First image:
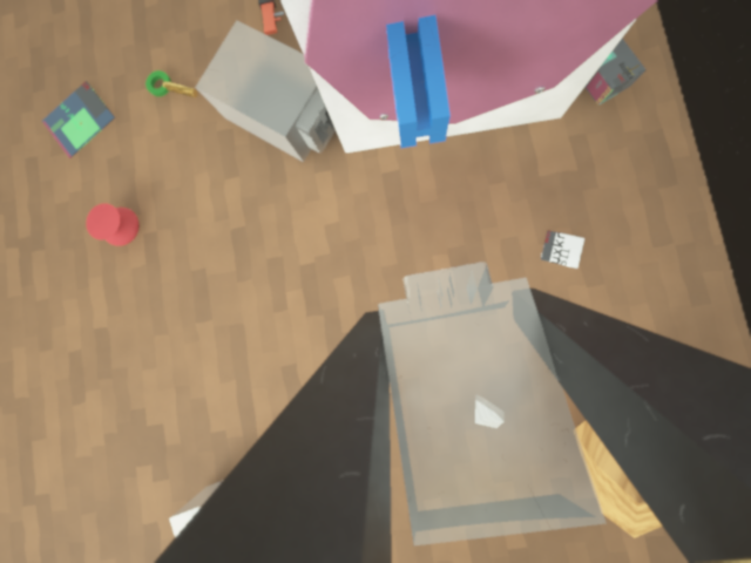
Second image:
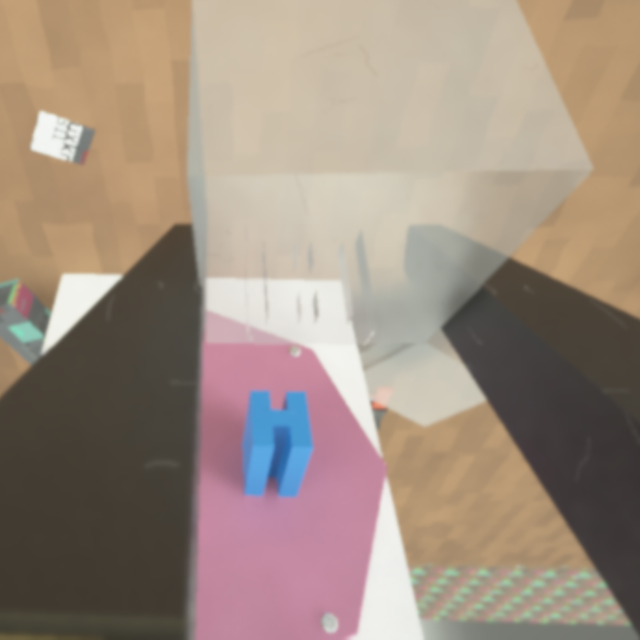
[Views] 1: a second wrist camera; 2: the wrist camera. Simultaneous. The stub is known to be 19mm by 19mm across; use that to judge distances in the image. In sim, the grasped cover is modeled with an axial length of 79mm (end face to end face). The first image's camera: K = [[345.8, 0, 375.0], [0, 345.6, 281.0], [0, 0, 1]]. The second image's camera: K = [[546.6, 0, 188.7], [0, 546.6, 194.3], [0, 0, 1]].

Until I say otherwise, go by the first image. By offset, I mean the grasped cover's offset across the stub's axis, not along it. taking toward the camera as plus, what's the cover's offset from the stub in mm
-5.7 mm
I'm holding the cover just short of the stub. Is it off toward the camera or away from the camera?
It's off away from the camera.
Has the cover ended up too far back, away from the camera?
Yes
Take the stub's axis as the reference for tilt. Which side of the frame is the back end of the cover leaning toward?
Right
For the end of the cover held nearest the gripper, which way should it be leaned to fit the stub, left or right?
left
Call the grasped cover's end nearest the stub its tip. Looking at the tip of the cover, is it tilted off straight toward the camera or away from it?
Away
